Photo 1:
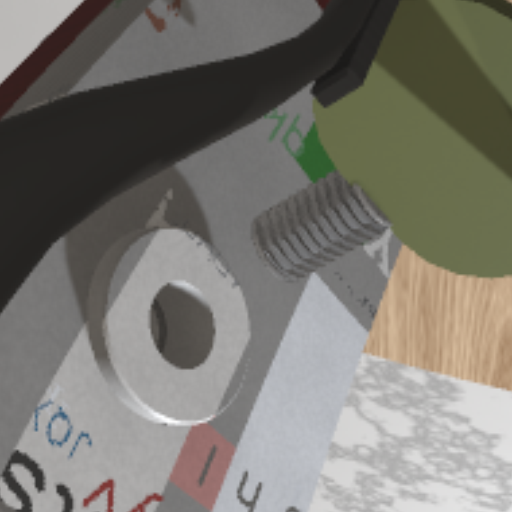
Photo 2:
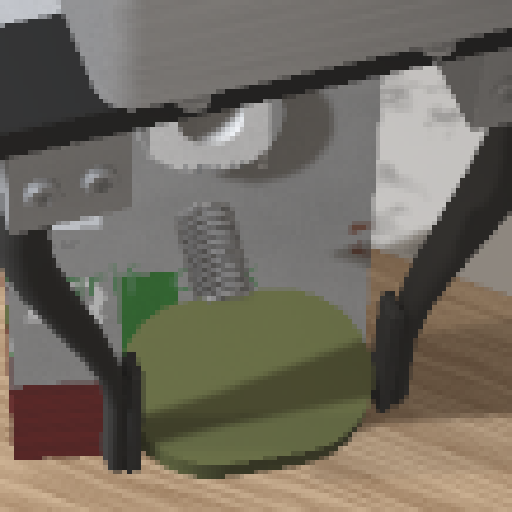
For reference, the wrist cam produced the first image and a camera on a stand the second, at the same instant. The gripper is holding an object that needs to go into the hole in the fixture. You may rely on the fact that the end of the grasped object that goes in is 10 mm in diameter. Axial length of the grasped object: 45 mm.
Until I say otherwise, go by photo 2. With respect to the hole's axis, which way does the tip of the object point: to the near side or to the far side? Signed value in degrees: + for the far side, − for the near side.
-21

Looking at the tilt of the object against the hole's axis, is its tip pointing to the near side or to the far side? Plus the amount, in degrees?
near side, 21°

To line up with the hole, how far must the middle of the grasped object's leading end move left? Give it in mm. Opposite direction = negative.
-3.8

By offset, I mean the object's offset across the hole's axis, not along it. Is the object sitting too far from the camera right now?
Yes

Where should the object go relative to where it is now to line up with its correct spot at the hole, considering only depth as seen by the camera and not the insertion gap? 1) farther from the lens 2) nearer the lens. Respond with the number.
2
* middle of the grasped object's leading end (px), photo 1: (275, 249)
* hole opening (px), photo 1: (183, 325)
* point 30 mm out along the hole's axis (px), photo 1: (369, 313)
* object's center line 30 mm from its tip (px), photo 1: (462, 140)
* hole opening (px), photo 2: (211, 119)
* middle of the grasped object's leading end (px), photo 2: (203, 214)
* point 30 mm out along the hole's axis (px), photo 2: (233, 246)
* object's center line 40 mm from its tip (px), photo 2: (258, 438)
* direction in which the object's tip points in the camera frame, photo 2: [-0.17, -0.84, 0.51]
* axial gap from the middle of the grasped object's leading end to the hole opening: 7.5 mm
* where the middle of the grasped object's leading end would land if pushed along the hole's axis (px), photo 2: (198, 183)
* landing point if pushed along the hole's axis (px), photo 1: (235, 254)

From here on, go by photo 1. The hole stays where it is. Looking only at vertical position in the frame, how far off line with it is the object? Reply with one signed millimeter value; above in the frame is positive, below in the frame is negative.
+8.5 mm

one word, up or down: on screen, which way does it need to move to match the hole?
down
